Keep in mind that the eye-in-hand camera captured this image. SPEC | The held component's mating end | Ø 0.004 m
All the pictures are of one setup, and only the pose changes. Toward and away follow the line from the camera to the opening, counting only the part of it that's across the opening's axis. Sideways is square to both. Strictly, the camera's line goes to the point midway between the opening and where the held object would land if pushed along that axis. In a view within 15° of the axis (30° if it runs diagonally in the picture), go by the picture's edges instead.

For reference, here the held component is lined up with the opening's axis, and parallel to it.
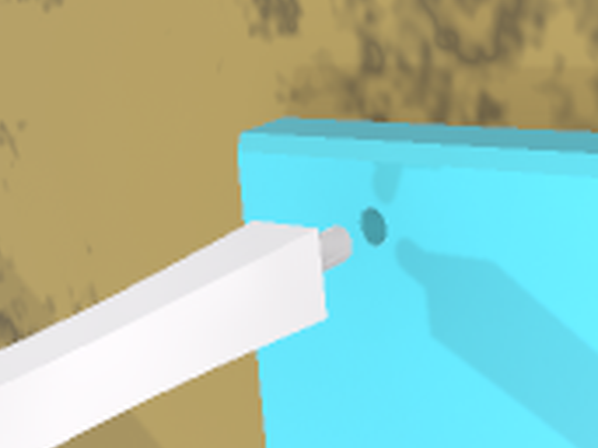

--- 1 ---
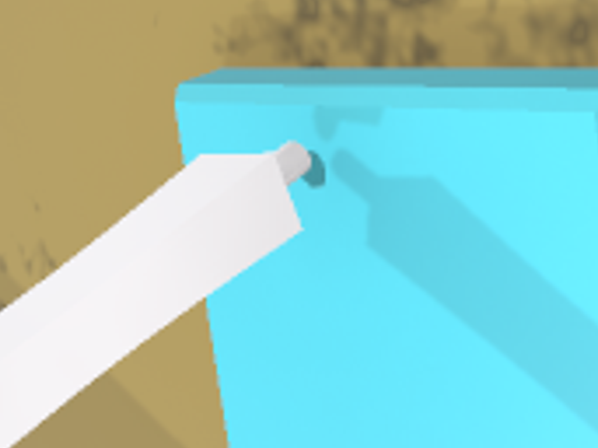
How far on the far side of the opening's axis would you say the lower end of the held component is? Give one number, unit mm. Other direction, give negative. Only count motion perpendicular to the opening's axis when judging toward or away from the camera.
-2.6
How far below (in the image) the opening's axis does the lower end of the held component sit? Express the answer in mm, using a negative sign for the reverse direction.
-2.1
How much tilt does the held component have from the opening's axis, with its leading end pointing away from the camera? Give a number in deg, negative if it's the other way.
1

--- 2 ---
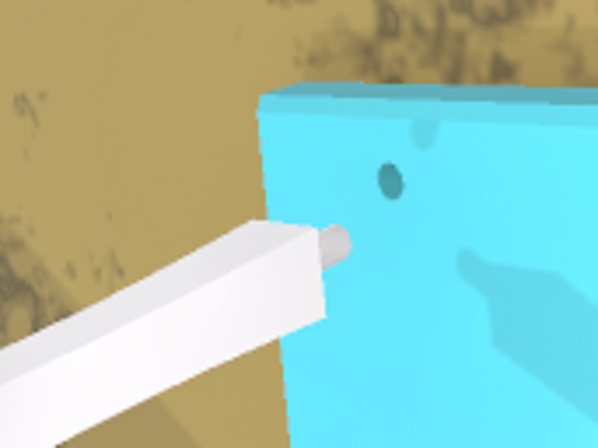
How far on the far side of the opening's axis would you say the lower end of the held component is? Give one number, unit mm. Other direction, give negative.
-0.1
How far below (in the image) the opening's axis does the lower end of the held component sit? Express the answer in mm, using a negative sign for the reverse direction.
3.7
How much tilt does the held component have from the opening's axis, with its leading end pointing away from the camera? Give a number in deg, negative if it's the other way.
0

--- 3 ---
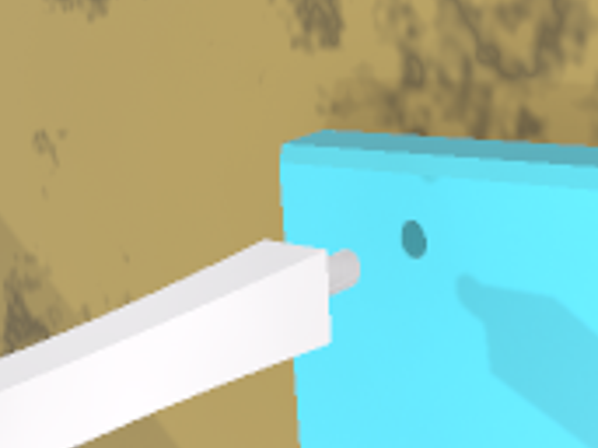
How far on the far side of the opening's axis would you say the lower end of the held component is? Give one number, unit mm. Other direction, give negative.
1.1
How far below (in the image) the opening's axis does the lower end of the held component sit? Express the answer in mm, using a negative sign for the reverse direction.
-0.3
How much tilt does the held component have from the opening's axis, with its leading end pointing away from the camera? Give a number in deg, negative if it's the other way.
0

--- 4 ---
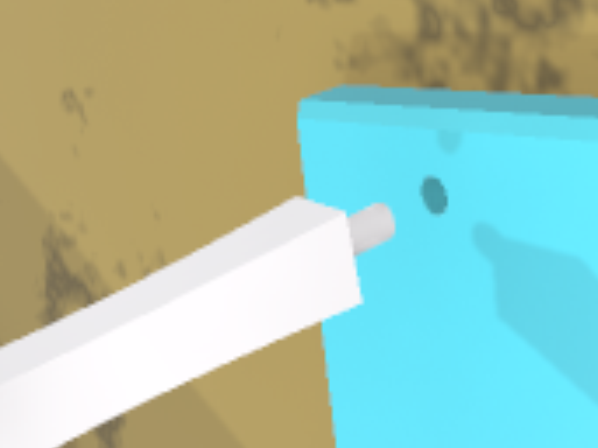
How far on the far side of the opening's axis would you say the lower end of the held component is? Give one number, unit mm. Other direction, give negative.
0.0
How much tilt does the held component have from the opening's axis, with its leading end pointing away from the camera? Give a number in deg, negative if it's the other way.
-9

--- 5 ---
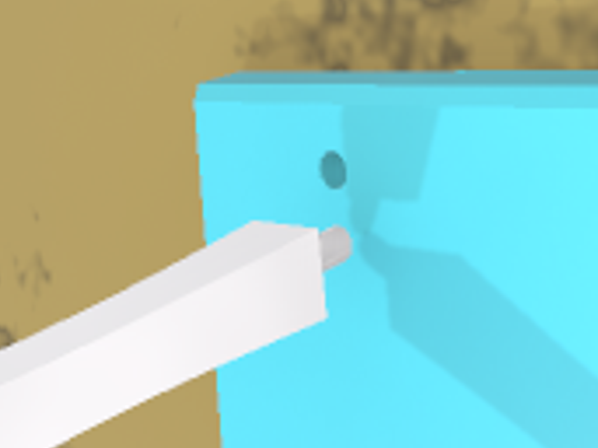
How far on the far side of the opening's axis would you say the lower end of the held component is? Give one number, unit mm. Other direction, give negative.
-0.3
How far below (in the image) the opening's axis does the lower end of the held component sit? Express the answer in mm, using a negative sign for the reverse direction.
7.8
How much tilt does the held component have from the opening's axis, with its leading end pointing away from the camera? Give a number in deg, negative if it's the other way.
-2

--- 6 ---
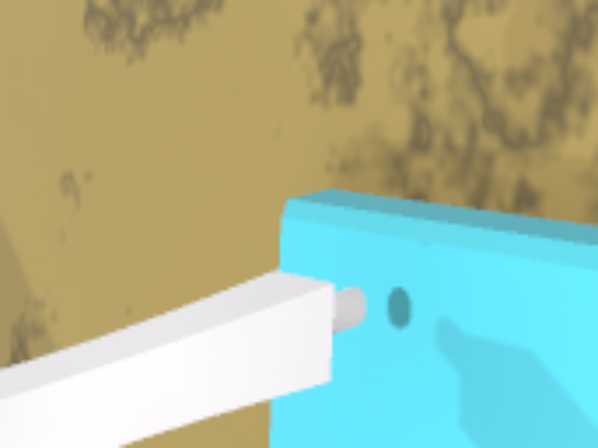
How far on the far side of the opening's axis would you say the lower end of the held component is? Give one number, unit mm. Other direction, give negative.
-1.4
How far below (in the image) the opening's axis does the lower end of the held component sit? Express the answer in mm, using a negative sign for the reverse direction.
-1.8
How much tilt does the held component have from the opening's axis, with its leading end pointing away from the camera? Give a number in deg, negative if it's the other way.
0

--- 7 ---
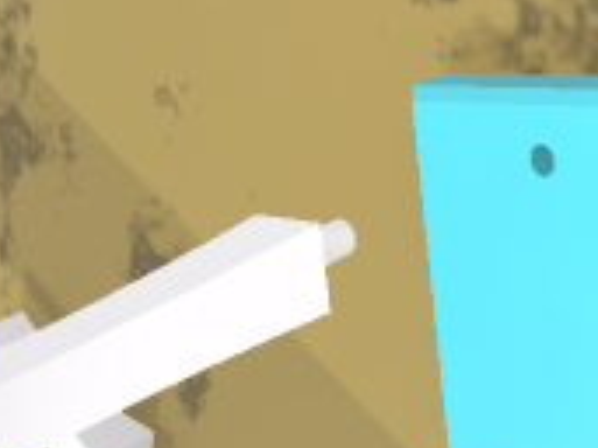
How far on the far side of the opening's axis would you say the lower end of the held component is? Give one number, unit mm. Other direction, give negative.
0.6
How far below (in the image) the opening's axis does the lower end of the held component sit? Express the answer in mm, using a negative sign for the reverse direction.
-2.6
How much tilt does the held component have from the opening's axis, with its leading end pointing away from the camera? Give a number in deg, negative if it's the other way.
-1
